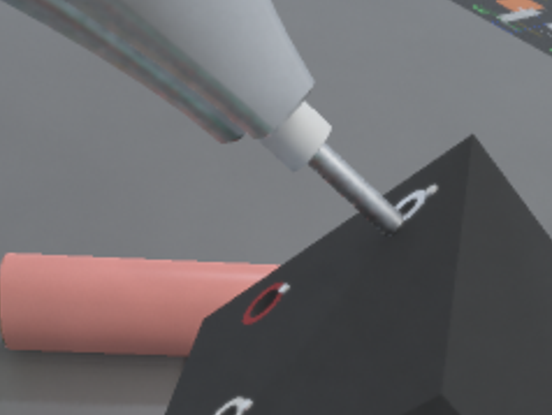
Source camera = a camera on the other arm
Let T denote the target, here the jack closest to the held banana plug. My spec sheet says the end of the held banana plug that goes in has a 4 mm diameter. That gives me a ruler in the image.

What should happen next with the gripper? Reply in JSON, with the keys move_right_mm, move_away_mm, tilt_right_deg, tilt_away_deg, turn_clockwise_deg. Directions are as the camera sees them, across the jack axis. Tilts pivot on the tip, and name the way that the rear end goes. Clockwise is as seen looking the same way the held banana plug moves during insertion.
{"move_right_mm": 3.0, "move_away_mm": 4.9, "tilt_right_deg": 7, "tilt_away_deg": -2, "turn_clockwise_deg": 0}
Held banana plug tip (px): [397, 228]
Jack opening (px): [406, 208]
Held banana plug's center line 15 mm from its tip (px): [326, 162]
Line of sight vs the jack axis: 70°
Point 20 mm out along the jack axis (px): [325, 108]
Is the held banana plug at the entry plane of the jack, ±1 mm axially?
Yes
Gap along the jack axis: 0.3 mm
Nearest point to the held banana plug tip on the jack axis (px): [405, 206]
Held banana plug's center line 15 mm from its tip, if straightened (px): [335, 154]
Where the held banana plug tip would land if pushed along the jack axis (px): [398, 230]
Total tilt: 7°
